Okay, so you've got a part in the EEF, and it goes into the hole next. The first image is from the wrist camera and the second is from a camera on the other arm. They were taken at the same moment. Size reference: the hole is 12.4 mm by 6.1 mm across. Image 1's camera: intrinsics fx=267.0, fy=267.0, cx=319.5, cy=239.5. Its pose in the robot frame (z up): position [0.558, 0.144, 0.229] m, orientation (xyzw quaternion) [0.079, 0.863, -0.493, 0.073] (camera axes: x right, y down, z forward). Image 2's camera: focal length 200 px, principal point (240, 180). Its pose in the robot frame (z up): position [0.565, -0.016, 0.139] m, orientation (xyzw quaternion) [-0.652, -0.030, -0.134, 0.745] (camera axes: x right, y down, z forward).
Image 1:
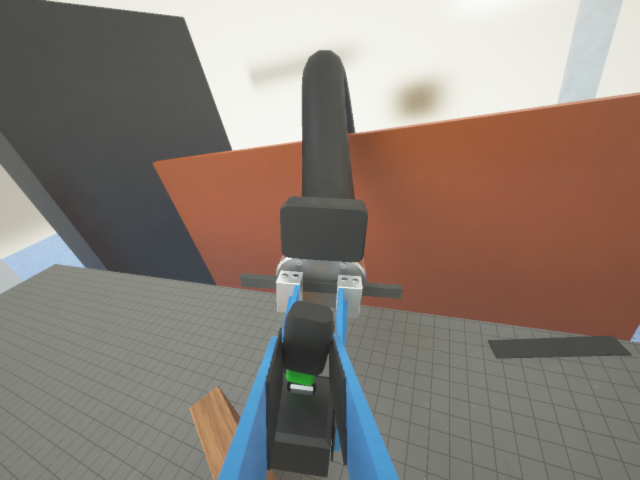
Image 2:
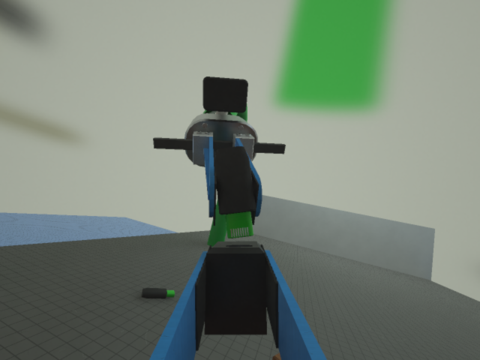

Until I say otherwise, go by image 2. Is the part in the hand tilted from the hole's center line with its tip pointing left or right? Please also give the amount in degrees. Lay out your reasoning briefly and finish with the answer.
Tip at (240, 236)
30 mm back along its center line: (233, 172)
If it were straight, that would be at (240, 172)
The difference has a component of 7.1 px left
At about 2.08 px/mm, that's 7.1 / 2.08 = 3.4 mm
Its rear end leans asin(3.4 / 30) = 7° that way, so its tip points right
Answer: Right, 7°

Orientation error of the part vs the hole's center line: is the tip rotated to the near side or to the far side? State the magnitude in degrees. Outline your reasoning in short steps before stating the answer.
If it were straight, the part would be seen about 84° from end-on
It's seen about 85° from end-on
Its rear end leans 85 - 84 = 1° to the far side, so its tip points to the near side
Answer: Near side, 1°

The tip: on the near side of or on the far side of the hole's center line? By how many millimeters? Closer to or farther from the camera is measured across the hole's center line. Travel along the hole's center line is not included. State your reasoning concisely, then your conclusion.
Image 2: tip at (240, 236), hole at (239, 245)
Image 1: tip at (300, 377), hole at (301, 386)
Let g be the gap along the axis, d the offset away from image 2's camera, and s the offset to the right in image 2
s ≈ 0.7 mm
In image 2 it looks 3.9 mm out along the axis: 0.99 g + 0.14 d = 3.9
In image 1 it looks 3.4 mm out along the axis: 0.46 g - 0.87 d + 0.16 s = 3.4
Solving: g = 4.2 mm, d = -1.6 mm
Answer: Near side, 1.6 mm

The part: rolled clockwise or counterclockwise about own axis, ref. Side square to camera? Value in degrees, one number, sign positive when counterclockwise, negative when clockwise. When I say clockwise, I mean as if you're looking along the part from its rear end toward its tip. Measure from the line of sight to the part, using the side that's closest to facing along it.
-4

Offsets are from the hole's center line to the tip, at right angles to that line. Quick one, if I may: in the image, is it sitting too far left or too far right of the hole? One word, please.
right

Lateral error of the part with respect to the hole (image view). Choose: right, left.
Right

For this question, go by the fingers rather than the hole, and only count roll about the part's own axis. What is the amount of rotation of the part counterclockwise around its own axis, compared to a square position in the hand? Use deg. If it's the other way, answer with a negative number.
-12

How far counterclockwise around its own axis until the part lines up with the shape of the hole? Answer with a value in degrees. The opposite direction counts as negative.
2
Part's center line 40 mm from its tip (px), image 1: (311, 314)
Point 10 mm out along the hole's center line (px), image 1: (301, 373)
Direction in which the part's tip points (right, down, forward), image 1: [-0.13, 0.81, 0.57]
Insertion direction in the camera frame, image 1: [-0.02, 0.83, 0.56]
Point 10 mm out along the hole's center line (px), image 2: (239, 223)
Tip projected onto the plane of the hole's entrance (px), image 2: (240, 246)
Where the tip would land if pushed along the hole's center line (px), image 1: (300, 382)
